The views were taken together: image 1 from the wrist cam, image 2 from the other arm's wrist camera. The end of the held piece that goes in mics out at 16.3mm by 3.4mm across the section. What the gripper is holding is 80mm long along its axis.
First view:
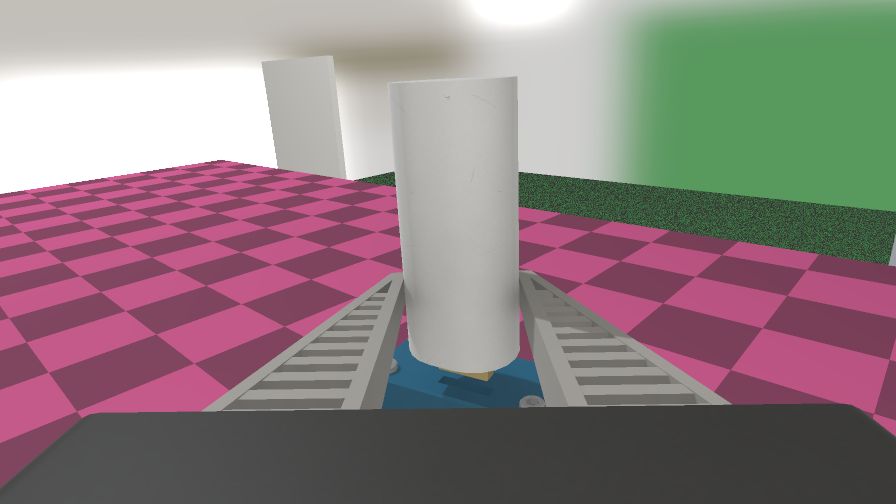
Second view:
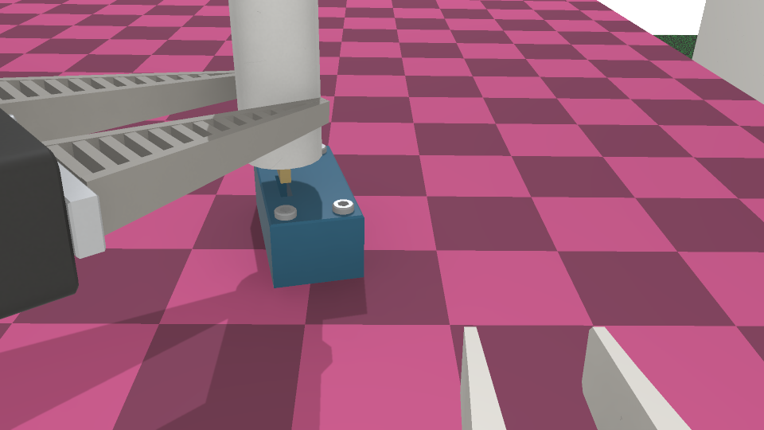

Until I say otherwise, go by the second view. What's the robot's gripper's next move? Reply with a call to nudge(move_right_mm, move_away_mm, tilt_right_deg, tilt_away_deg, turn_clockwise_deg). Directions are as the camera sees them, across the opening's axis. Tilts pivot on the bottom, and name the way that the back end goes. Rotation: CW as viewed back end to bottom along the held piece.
nudge(0.0, 0.0, 0, 0, 0)
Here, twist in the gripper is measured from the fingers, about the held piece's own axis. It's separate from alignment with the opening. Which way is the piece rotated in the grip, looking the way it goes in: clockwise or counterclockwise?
clockwise
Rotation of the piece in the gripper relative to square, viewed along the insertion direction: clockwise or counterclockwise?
Clockwise
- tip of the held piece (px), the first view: [465, 372]
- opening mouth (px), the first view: [465, 385]
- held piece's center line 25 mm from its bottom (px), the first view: [461, 292]
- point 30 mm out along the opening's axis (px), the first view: [461, 290]
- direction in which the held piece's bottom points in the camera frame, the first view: [0.05, 0.94, 0.32]
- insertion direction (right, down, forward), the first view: [0.05, 0.95, 0.32]
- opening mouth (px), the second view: [283, 185]
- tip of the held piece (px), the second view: [282, 173]
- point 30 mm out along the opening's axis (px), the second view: [278, 98]
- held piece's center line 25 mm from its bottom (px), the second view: [278, 100]
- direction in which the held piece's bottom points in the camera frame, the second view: [-0.01, 0.88, 0.47]
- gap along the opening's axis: 4.5 mm
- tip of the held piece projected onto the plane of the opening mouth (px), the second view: [283, 185]
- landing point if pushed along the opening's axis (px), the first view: [465, 385]
